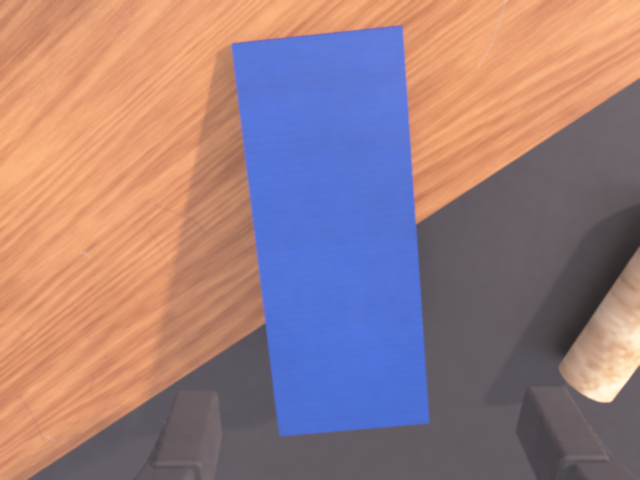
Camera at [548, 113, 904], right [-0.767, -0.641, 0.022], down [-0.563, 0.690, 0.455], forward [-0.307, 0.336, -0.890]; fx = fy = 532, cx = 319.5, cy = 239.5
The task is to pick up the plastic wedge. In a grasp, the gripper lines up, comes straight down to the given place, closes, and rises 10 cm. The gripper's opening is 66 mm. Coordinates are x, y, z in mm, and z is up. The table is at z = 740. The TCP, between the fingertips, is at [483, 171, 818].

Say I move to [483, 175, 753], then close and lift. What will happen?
It's held firmly, and lifts cleanly.

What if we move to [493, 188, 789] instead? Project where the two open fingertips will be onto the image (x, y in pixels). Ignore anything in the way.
[166, 352] and [409, 350]

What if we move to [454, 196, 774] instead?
[267, 397] and [470, 395]

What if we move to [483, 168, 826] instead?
[221, 435] and [543, 431]

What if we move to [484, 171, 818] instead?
[214, 411] and [515, 407]

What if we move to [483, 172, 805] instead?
[226, 374] and [498, 371]

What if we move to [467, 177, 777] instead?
[271, 347] and [489, 345]

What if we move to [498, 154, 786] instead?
[226, 253] and [485, 251]
